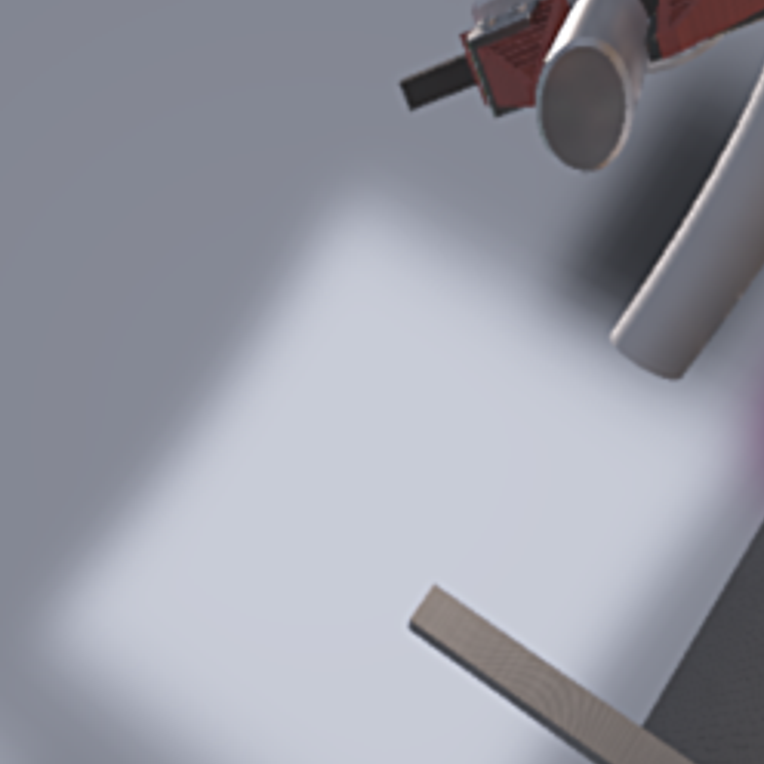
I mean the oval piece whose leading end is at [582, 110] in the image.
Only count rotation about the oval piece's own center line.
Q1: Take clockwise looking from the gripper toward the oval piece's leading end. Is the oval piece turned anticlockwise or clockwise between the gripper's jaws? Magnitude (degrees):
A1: anticlockwise, 16 degrees
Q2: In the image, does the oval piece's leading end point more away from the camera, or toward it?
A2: toward
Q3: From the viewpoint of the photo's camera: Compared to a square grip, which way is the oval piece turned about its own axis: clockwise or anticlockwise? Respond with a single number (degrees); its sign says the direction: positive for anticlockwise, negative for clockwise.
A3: -16
